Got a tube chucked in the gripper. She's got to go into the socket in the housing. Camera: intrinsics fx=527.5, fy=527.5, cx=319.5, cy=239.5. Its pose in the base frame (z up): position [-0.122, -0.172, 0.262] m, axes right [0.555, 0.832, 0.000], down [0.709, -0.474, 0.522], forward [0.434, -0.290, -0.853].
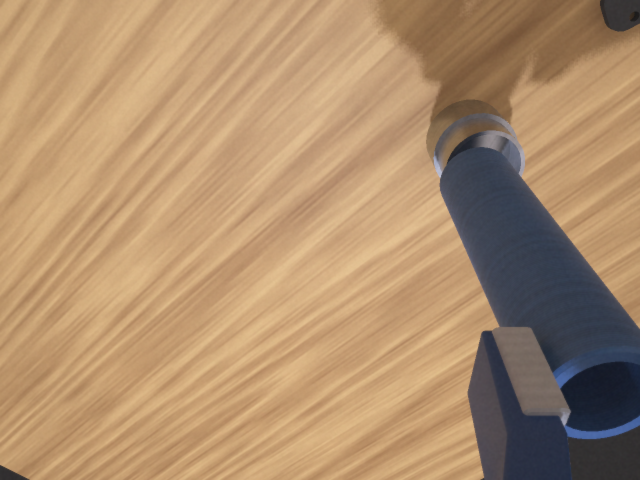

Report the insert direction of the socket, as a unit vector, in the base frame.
[0.00, 0.00, -1.00]

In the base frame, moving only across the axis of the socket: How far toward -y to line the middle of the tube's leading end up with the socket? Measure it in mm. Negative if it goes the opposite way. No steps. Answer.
-5.8

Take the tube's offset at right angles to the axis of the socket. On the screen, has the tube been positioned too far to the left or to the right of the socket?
It has been positioned too far to the left.

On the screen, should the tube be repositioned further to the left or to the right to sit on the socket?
It should be repositioned further to the right.

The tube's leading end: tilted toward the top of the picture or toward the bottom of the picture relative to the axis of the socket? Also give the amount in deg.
Down, 0.3 degrees

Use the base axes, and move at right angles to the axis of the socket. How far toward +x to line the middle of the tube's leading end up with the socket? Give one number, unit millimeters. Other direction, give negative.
1.4

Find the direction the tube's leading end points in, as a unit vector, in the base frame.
[0.00, 0.00, -1.00]

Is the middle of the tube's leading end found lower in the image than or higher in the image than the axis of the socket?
Lower
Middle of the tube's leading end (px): (475, 181)
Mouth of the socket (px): (485, 168)
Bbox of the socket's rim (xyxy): [449, 134, 521, 199]
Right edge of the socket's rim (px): (520, 168)
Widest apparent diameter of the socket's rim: 74 px
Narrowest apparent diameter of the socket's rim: 61 px
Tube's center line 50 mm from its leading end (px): (514, 246)
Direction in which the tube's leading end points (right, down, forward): [0.00, -0.52, 0.86]
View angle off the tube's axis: 29.4 degrees
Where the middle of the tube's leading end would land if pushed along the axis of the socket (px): (470, 172)
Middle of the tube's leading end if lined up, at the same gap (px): (490, 176)
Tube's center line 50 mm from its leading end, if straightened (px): (514, 247)
